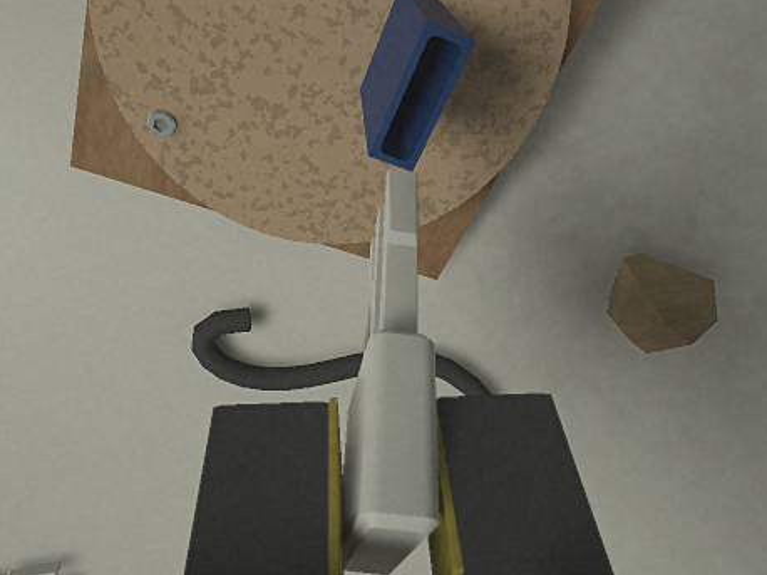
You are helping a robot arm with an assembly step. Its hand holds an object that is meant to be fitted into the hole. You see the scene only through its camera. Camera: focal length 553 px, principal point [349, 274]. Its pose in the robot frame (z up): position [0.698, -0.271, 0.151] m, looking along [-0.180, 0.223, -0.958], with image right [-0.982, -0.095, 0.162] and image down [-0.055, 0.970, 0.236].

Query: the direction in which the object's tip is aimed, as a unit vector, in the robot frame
[-0.14, -0.63, -0.76]
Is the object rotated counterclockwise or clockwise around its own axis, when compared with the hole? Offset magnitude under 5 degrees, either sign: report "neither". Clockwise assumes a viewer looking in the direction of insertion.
counterclockwise
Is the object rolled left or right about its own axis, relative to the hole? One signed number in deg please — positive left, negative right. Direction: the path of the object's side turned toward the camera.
13.7
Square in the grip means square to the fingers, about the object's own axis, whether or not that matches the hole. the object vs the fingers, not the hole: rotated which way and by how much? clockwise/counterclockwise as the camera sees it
clockwise, 8.2°
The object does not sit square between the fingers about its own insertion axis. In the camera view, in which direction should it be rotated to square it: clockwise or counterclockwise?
Counterclockwise
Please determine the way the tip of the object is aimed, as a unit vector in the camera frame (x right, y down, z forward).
[0.07, -0.78, 0.62]
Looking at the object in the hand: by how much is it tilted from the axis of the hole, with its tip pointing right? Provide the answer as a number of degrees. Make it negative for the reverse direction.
9.9
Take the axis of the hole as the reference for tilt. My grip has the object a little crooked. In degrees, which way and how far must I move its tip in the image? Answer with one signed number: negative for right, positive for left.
9.9°
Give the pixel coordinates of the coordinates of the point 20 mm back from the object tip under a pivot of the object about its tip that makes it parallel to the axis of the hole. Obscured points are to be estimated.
[405, 286]
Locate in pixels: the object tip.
[392, 211]
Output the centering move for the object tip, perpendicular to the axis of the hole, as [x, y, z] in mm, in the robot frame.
[-2.6, -13.0, 5.6]
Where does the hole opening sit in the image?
[419, 102]
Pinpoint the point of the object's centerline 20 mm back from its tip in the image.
[388, 316]
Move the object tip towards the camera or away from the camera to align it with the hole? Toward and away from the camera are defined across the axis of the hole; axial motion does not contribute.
towards
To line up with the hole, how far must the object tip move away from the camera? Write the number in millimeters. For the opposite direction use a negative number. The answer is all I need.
-11.7
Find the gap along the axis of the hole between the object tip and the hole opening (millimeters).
11.2
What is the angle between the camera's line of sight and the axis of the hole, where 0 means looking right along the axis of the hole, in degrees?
20.0
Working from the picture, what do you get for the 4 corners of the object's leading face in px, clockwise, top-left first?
[388, 168], [417, 172], [396, 247], [370, 244]
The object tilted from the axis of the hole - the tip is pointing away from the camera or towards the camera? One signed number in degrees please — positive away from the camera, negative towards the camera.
-14.2
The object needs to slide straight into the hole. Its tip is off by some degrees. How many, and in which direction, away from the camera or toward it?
14.2 degrees, toward the camera.
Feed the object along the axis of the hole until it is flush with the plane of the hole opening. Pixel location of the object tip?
[386, 180]
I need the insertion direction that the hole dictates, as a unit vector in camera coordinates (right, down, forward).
[-0.02, -0.58, 0.81]
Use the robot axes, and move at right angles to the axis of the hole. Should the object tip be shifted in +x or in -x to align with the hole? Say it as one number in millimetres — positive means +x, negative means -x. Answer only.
-2.6
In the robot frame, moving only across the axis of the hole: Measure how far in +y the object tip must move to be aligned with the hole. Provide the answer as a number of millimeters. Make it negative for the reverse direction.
-13.0
